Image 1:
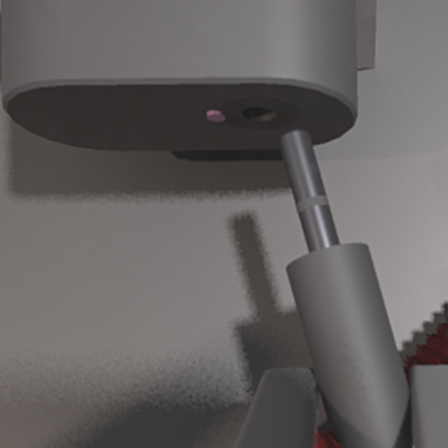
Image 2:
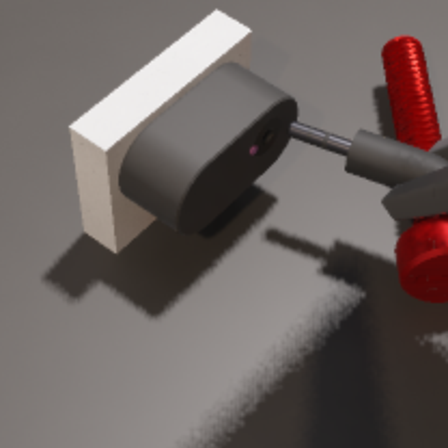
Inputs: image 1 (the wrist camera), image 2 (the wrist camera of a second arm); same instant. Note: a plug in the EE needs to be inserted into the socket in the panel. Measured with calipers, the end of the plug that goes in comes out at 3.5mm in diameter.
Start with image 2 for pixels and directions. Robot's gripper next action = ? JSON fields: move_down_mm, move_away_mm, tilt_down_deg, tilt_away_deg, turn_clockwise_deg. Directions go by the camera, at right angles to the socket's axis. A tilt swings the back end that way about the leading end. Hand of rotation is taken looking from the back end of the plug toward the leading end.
{"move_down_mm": 3.9, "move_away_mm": -1.1, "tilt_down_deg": 12, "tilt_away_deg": -8, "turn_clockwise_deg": 0}
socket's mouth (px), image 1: (258, 113)
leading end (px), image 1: (292, 133)
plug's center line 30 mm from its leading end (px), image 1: (367, 402)
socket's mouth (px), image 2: (267, 136)
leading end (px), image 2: (289, 128)
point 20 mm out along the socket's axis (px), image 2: (345, 186)
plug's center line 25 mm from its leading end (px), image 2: (404, 168)
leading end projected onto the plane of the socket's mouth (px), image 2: (279, 121)
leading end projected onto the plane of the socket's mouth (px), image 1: (292, 107)

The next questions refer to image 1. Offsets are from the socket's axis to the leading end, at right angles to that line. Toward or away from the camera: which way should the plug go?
Away from the camera
